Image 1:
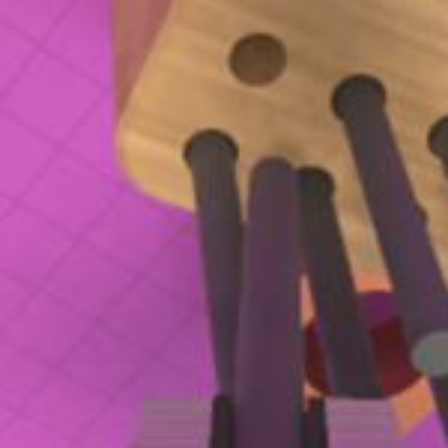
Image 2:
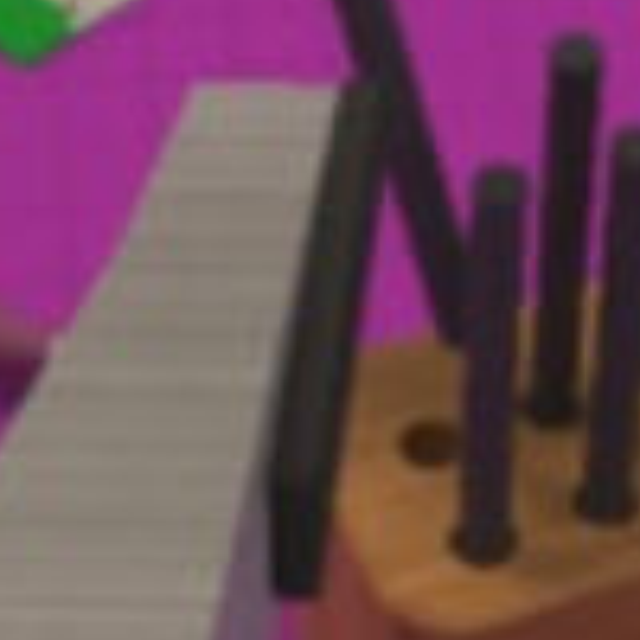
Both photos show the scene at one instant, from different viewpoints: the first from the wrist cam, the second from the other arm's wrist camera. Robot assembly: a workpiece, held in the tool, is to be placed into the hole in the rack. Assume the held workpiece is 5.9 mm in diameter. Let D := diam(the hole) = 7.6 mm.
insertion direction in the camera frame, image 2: [-0.05, 0.75, 0.66]
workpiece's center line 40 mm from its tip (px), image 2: [374, 39]
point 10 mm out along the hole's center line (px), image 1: [265, 97]
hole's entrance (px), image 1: [257, 60]
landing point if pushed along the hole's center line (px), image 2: [458, 467]
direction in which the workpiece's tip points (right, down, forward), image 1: [0.02, -0.44, 0.90]

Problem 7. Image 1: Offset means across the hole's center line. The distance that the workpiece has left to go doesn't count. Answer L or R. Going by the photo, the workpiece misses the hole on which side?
L

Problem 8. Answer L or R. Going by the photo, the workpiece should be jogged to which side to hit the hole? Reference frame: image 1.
R
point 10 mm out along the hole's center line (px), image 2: [432, 384]
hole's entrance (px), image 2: [431, 444]

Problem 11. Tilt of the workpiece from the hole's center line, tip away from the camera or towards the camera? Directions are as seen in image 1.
away

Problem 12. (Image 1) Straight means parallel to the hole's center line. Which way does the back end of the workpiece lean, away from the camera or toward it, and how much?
Toward the camera, 14 degrees.
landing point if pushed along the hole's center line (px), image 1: [255, 91]

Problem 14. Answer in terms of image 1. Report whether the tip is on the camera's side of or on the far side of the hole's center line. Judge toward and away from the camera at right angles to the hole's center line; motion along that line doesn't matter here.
far side

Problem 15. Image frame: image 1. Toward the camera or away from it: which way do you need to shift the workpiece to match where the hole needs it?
Toward
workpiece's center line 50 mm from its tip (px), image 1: [269, 361]

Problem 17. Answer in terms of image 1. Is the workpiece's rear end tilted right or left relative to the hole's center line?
left

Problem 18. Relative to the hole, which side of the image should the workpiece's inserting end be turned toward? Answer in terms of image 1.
Left
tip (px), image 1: [273, 179]
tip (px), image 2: [463, 331]
